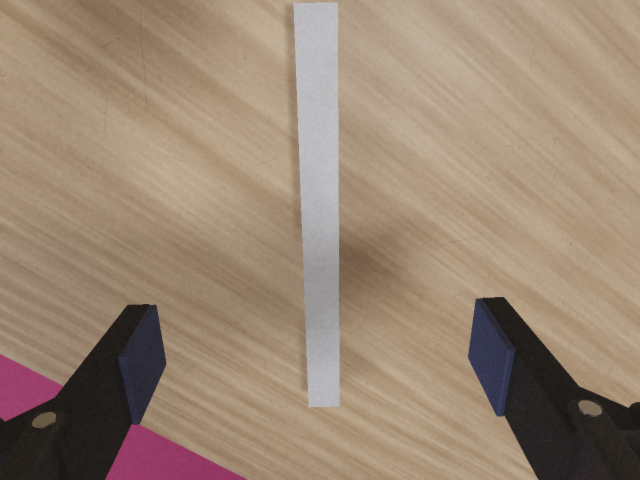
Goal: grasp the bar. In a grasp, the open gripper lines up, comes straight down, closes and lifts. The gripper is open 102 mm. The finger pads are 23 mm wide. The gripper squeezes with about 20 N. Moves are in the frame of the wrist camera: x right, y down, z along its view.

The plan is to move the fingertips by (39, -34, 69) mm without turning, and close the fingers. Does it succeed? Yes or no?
Yes

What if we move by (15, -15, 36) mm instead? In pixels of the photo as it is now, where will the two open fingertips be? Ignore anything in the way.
(229, 278) and (479, 274)

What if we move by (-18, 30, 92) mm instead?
(186, 355) and (380, 351)

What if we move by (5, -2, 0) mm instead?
(178, 328) and (487, 322)

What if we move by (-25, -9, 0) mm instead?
(86, 307) and (395, 301)
